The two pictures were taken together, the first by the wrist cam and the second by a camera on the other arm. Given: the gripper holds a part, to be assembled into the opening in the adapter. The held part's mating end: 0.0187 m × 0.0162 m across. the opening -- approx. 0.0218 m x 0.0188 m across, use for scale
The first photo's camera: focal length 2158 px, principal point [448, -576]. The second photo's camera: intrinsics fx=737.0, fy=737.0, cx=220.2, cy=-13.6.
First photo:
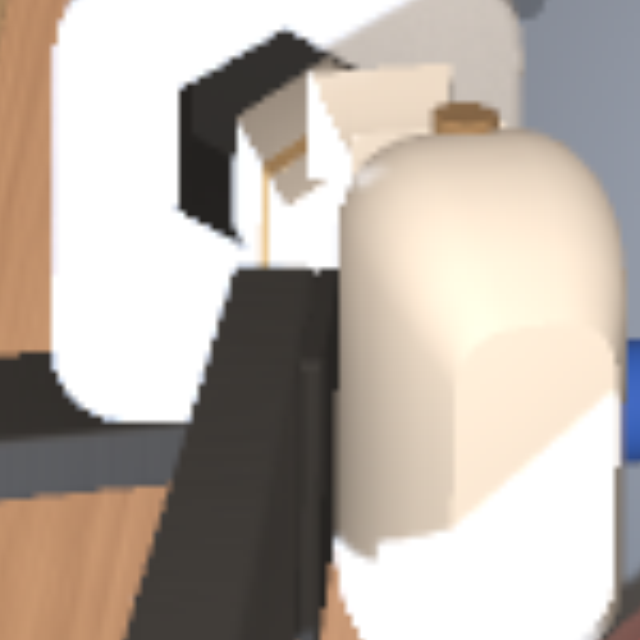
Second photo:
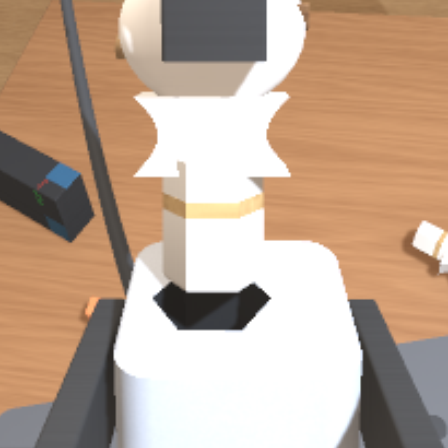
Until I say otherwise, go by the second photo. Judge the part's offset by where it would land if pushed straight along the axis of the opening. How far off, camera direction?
3.5 mm too far from the camera.
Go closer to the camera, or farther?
Closer.
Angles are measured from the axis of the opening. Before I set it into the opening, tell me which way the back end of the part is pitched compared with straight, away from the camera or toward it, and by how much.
Away from the camera by 13°
